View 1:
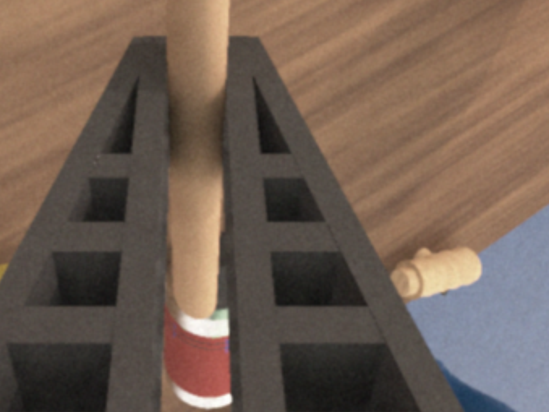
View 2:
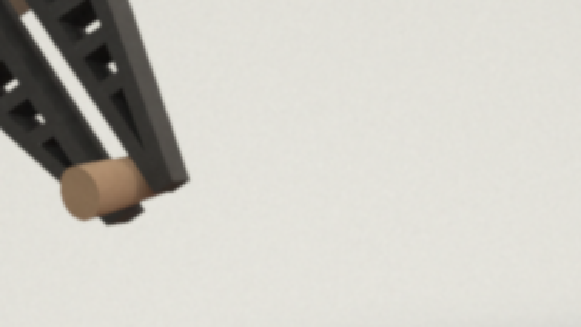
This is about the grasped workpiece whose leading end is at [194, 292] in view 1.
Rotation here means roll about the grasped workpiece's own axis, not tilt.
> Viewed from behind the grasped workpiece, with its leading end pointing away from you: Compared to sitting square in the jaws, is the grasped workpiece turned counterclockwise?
yes

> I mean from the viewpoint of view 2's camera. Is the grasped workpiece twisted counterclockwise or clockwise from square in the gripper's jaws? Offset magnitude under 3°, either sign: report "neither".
clockwise

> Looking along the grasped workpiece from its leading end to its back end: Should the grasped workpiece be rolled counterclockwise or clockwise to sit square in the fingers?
counterclockwise
